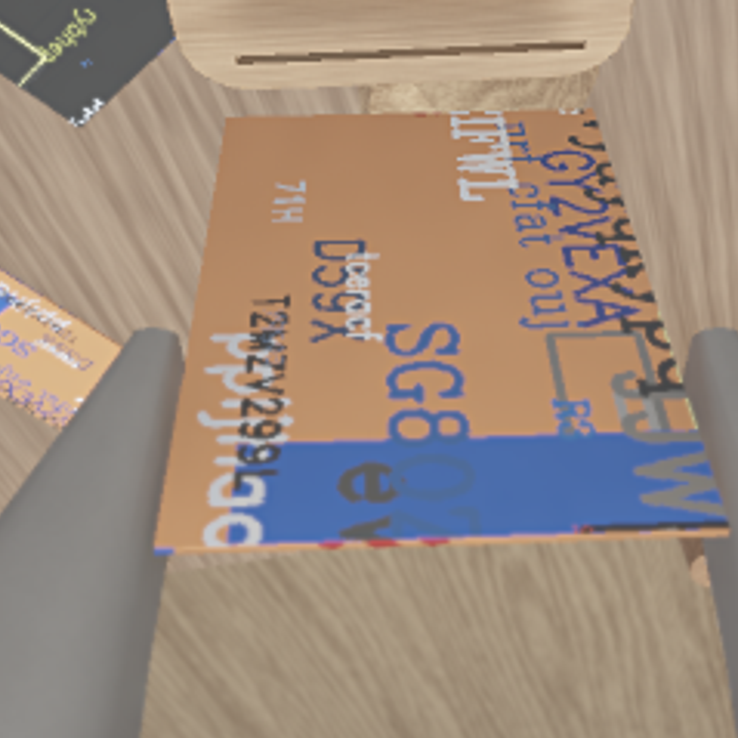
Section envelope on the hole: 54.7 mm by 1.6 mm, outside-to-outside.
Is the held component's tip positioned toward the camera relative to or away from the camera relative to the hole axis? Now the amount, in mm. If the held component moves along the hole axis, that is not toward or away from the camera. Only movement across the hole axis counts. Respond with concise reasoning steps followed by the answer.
Tip at (410, 114), hole at (409, 52)
Gap along the axis ≈ 15.6 mm
Pushed straight in, it lands at (410, 52)
Its miss has a component of 0.1 px toward the camera
Scale that way ≈ 5.34 px/mm
Offset = 0.1 / 5.34 = 0.0 mm
Answer: 0.0 mm
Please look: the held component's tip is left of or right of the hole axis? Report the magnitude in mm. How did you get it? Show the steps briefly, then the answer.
Tip at (410, 114), hole at (409, 52)
Gap along the axis ≈ 15.6 mm
Pushed straight in, it lands at (410, 52)
Its miss has a component of 1.0 px right
Scale that way ≈ 6.41 px/mm
Offset = 1.0 / 6.41 = 0.2 mm
Answer: right, 0.2 mm
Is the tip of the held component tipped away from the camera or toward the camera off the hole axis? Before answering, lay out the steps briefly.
Tip at (410, 114)
50 mm back along its center line: (426, 315)
If it were straight, that would be at (408, 372)
The difference has a component of 51.5 px toward the camera
At about 5.62 px/mm, that's 51.5 / 5.62 = 9.2 mm
Its rear end leans asin(9.2 / 50) = 11° that way, so its tip points away from the camera
Answer: away
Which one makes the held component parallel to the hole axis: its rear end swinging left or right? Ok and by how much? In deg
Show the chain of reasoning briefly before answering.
Tip at (410, 114)
50 mm back along its center line: (426, 315)
If it were straight, that would be at (408, 372)
The difference has a component of 16.7 px right
At about 8.44 px/mm, that's 16.7 / 8.44 = 2.0 mm
Its rear end leans asin(2.0 / 50) = 2° that way, so its tip points left
Answer: left, 2°
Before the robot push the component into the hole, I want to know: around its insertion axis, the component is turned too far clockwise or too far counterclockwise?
Too far clockwise
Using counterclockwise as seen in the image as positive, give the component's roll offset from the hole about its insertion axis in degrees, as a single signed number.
-3
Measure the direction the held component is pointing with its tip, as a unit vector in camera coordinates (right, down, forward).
[-0.04, -0.59, 0.81]
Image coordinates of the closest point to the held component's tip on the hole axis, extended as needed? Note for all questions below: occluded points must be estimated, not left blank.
(409, 115)
